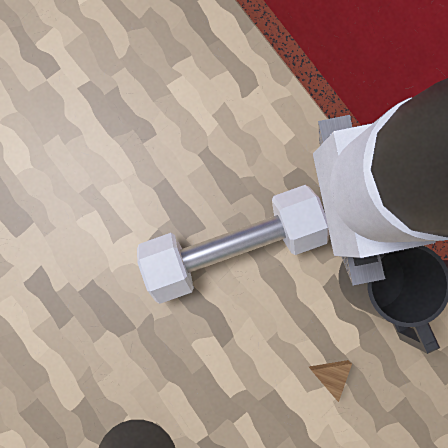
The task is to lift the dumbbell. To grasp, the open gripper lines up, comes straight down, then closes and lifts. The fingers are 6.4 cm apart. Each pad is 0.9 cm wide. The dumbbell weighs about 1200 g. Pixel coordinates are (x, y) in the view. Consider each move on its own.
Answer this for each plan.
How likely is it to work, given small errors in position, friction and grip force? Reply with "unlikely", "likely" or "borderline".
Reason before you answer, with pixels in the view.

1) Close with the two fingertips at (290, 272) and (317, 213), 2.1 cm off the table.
Way in: a finger hits the dumbbell at (320, 208).
Answer: unlikely

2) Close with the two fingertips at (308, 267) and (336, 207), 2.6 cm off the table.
Way in: clear.
The fingers overlap it by 2.5 cm from their tips.
They meet a corner or a slope.
That's too steep for friction to hold.
Answer: unlikely
